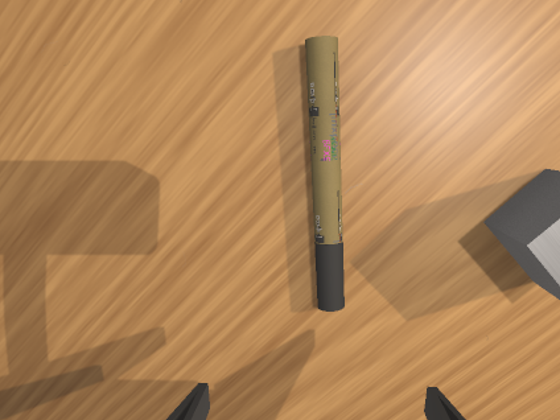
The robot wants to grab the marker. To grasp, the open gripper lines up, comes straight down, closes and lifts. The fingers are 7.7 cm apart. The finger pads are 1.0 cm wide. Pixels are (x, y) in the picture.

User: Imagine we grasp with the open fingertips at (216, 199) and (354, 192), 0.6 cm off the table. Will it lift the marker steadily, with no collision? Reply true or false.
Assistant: true
